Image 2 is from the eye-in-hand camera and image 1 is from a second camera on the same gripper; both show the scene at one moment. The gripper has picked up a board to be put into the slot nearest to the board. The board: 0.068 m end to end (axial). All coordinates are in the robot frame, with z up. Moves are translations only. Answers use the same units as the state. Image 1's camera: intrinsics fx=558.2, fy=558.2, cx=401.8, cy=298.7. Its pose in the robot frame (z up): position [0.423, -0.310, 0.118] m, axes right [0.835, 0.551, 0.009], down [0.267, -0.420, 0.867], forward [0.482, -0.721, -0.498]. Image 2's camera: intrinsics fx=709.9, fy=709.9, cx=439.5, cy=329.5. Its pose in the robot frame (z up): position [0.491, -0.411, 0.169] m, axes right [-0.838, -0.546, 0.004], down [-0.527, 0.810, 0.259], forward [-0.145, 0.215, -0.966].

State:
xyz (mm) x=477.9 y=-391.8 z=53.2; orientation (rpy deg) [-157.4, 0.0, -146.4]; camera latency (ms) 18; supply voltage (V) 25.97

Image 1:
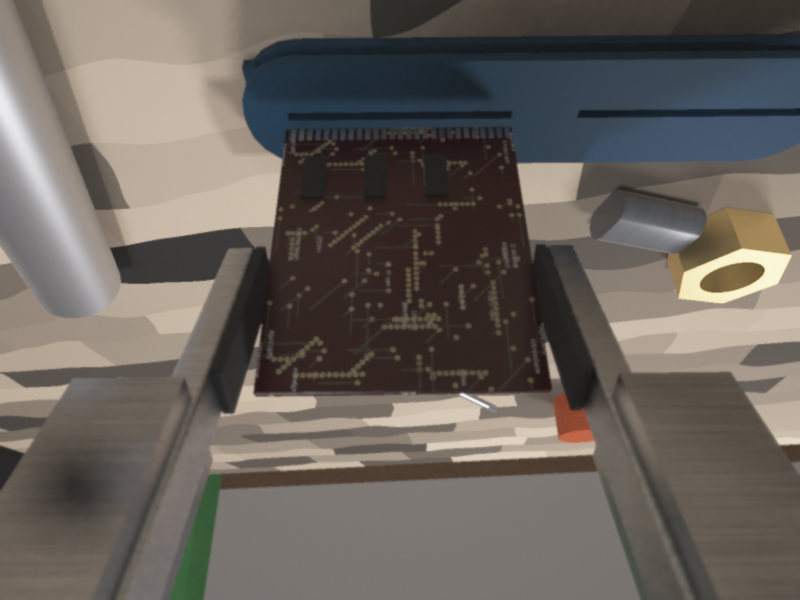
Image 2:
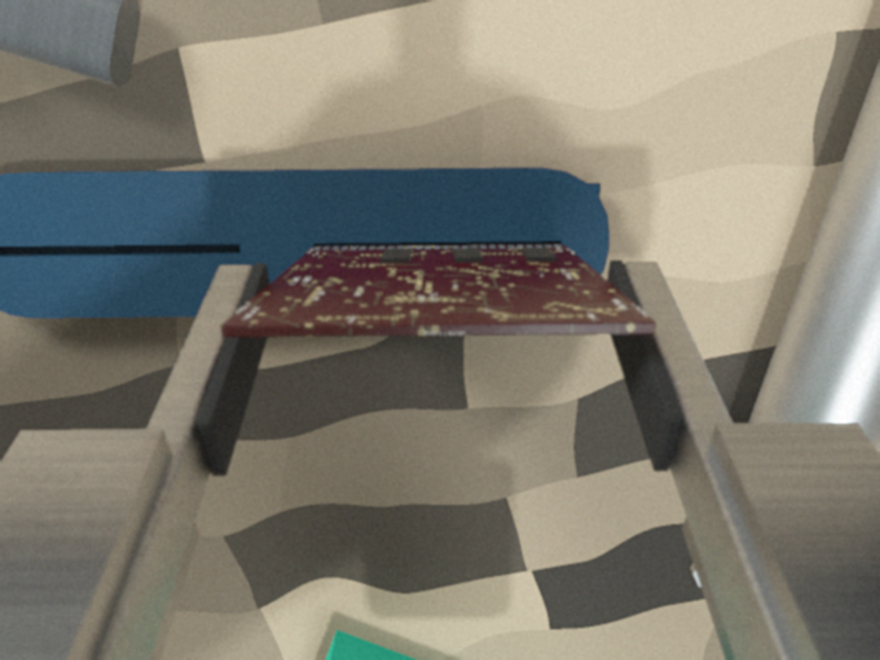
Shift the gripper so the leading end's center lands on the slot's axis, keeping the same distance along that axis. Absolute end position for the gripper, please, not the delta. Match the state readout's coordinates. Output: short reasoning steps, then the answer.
Now at x=477.9 y=-391.8 z=53.2
Move by x=0.1 y=0.4 z=0.0
x: 477.9 + 0.1 = 478.0
y: -391.8 + 0.4 = -391.4
z: 53.2 + 0.0 = 53.2
So: x=478.0 y=-391.4 z=53.2
